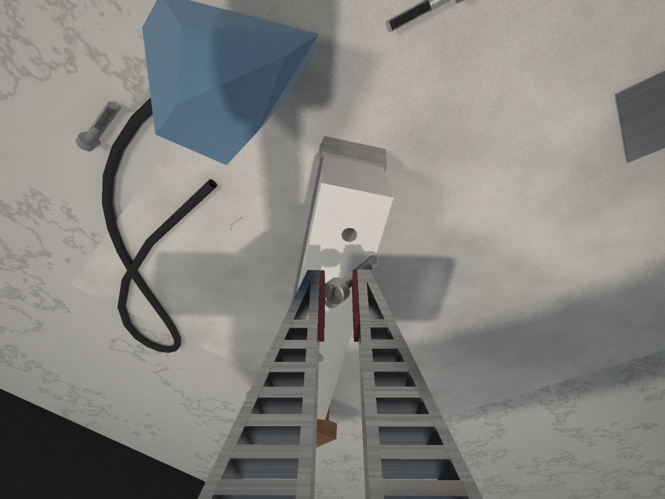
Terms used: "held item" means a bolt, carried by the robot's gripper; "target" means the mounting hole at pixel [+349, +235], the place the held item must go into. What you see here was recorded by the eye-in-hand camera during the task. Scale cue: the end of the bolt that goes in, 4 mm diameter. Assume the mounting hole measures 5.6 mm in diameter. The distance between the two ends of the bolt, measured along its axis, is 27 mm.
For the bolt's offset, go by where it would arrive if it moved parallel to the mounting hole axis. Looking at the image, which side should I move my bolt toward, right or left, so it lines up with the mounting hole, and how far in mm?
Left, 8 mm
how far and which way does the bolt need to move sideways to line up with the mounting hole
8 mm left
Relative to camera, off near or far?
Far
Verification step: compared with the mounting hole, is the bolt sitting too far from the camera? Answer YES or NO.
YES
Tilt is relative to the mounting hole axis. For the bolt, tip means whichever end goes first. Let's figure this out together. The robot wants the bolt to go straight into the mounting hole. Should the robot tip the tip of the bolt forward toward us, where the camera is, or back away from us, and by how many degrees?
Forward toward us, 10 degrees.
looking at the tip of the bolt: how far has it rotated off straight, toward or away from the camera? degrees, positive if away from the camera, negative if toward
+10°
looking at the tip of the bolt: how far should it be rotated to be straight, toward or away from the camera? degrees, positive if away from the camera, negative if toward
-10°
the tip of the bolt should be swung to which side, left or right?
left
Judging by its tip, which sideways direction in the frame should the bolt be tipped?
Left
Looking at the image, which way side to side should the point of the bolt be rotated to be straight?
Left
